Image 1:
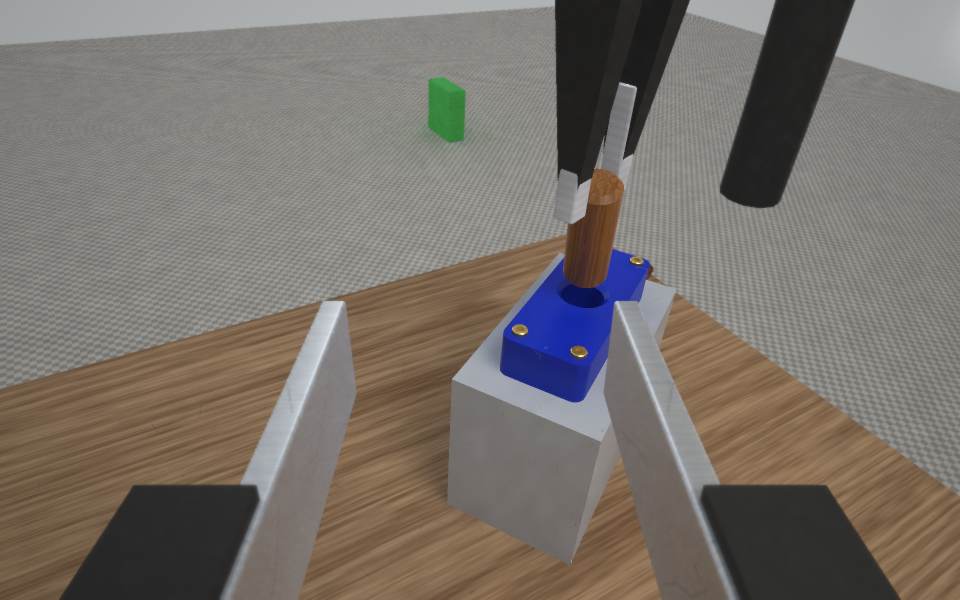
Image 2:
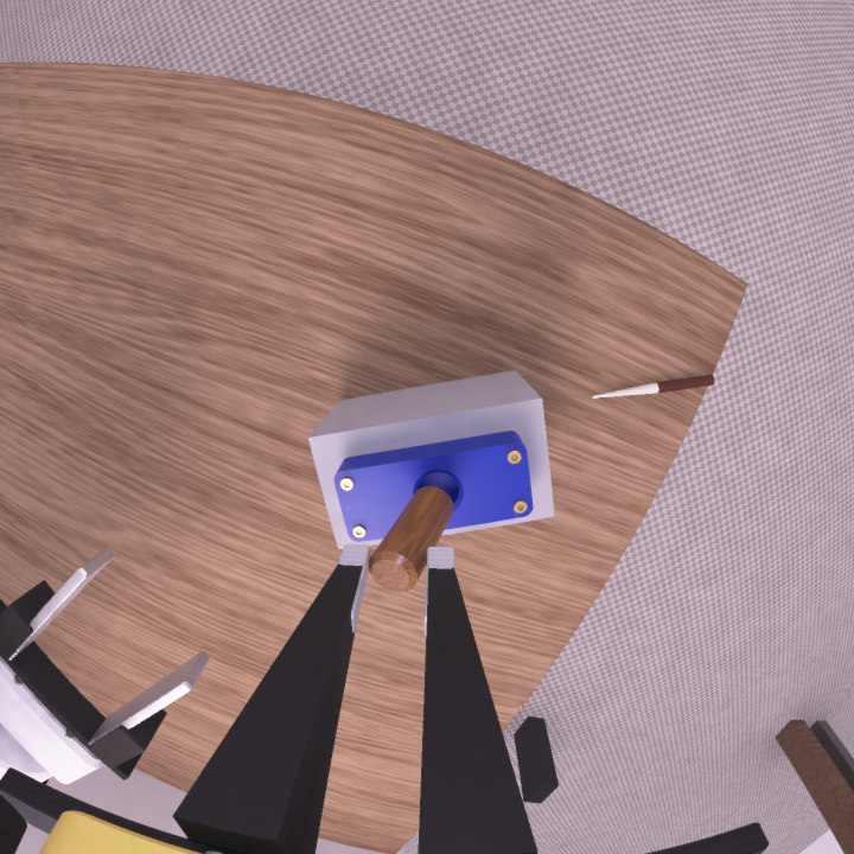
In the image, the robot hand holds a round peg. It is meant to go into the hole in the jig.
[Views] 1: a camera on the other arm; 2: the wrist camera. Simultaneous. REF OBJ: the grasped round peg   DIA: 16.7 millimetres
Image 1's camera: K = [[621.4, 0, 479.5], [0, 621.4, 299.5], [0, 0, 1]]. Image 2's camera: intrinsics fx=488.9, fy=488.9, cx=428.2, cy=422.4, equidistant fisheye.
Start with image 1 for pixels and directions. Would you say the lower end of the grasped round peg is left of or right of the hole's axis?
left
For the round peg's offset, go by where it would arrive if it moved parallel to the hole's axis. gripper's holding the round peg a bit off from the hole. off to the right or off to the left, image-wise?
to the left
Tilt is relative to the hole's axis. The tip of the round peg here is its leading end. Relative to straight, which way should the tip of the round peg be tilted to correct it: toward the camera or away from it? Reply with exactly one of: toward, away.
toward
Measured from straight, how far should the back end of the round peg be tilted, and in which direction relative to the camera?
18.0°, away from the camera
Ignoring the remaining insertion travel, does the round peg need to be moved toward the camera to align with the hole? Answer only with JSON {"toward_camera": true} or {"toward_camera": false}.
{"toward_camera": false}
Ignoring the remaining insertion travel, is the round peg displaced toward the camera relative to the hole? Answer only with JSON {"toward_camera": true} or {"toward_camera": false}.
{"toward_camera": true}
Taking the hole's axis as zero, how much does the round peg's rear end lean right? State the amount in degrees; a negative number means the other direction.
-1.2
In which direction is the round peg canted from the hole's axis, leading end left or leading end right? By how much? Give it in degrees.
right, 1.2 degrees
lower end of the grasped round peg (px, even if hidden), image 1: (584, 274)
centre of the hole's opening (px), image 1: (583, 292)
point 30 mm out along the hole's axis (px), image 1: (595, 224)
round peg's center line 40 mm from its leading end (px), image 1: (596, 197)
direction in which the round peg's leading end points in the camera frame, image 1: [0.04, 0.60, 0.80]
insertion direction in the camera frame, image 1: [-0.05, 0.81, 0.59]
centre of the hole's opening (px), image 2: (438, 493)
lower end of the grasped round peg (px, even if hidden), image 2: (434, 502)
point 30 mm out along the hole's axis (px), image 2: (438, 527)
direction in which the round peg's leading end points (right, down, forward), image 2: [0.31, -0.36, 0.88]
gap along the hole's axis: 9 mm
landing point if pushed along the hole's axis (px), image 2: (434, 493)
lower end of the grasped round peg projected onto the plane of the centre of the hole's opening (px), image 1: (581, 293)
